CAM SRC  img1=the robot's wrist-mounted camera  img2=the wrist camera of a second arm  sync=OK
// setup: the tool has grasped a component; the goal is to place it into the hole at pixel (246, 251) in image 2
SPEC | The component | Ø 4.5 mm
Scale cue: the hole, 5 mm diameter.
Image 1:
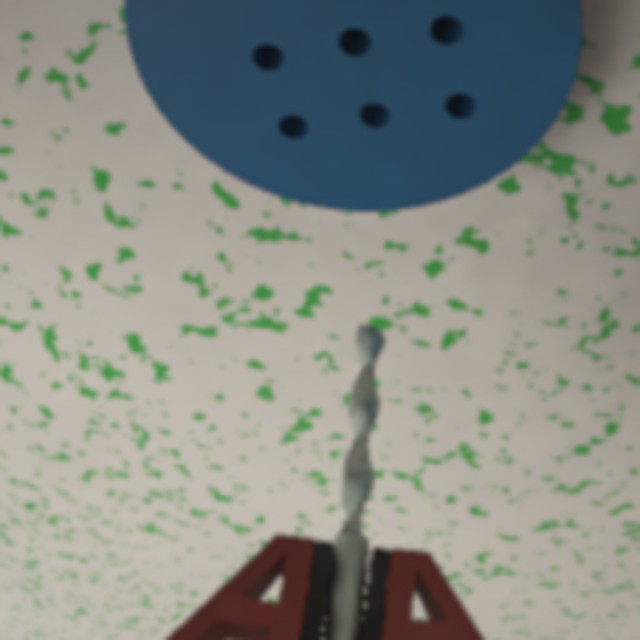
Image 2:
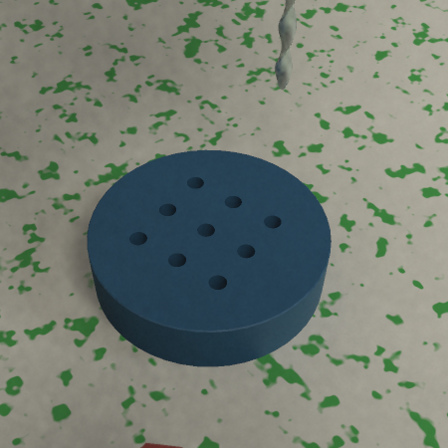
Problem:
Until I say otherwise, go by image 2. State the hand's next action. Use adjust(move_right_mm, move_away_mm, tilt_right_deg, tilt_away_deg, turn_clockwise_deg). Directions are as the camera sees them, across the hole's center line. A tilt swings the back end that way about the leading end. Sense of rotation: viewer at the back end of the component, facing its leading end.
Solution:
adjust(-5.7, -33.3, 0, -2, 0)
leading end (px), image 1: [371, 330]
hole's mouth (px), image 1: [267, 57]
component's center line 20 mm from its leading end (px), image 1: [360, 448]
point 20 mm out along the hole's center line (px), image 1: [240, 130]
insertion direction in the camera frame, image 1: [0.14, -0.85, 0.50]
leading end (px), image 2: [281, 84]
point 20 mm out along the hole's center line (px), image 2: [249, 197]
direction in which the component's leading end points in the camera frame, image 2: [0.00, 0.57, 0.82]
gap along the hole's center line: 29 mm
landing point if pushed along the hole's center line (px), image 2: [273, 169]
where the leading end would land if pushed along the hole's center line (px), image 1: [385, 202]
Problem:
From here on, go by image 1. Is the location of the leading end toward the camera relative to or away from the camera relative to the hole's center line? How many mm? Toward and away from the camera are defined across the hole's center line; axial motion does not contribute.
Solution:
24 mm away
